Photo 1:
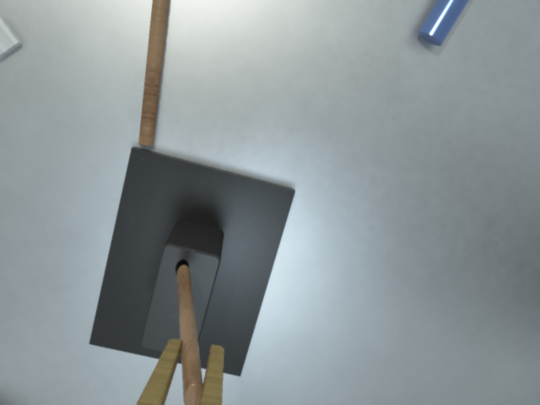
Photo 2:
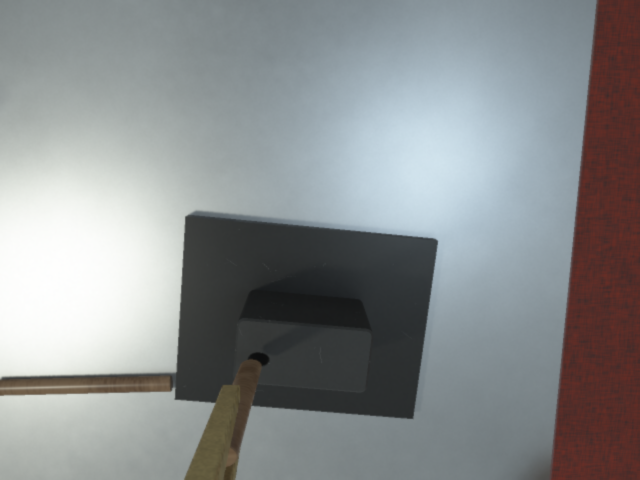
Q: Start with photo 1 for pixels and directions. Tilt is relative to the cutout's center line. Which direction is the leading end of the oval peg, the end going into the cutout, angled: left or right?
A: left
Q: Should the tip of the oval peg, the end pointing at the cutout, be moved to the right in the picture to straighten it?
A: Yes
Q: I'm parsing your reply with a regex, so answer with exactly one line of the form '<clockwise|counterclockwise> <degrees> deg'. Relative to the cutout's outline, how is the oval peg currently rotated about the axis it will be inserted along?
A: counterclockwise 5 deg
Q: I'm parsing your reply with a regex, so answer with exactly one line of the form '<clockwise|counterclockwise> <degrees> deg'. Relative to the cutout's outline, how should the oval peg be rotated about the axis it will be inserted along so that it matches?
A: clockwise 5 deg
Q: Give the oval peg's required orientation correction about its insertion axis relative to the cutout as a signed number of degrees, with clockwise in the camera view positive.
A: 5°
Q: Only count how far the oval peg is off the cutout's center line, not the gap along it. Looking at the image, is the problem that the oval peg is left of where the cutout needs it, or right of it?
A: It's right of it.
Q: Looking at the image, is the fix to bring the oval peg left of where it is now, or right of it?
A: The fix is to bring it left.
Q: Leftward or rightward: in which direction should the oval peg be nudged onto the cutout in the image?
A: Leftward
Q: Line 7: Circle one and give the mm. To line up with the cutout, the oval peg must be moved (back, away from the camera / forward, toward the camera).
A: Back, away from the camera, 2.3 mm
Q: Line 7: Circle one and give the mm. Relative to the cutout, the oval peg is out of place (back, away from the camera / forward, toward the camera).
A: Forward, toward the camera, 2.3 mm
